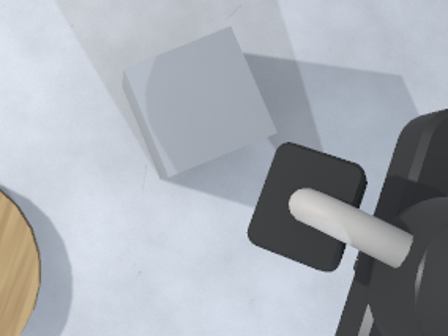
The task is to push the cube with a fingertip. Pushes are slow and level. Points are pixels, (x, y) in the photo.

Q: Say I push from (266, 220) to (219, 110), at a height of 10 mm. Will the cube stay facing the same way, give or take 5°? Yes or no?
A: No
